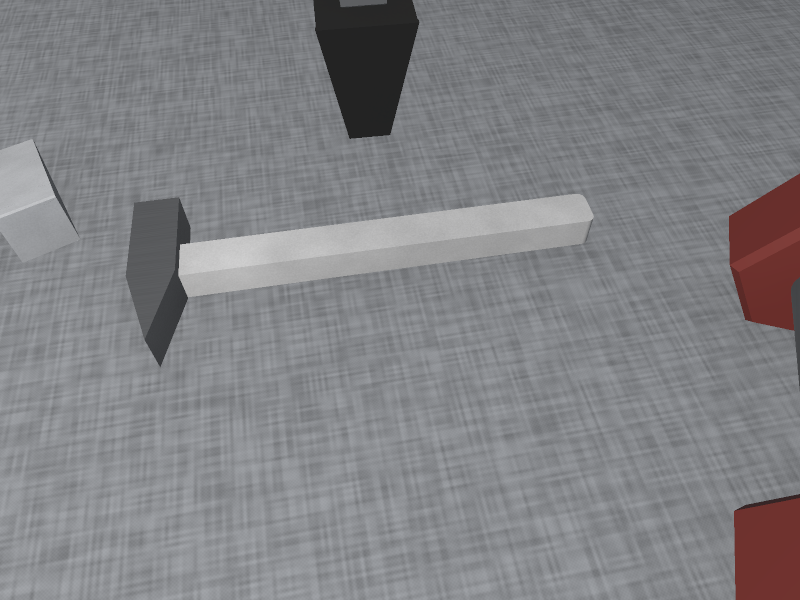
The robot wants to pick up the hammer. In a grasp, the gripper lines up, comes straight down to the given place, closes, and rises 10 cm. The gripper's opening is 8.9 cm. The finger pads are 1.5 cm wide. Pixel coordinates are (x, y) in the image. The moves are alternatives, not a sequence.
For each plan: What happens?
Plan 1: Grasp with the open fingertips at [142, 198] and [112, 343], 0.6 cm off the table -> It slips out as the fingers close.
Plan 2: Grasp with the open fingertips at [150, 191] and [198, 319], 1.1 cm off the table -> It's held firmly, and lifts cleanly.
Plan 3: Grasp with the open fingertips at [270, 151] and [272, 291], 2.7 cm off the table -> The fingers miss it, and close on air.
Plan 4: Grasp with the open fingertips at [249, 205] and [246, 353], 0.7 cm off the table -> It's held firmly, and lifts cleanly.
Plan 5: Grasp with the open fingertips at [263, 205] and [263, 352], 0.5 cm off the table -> It's held firmly, and lifts cleanly.
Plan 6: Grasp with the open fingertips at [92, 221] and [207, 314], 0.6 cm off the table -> A finger hits the wedge on the way in.
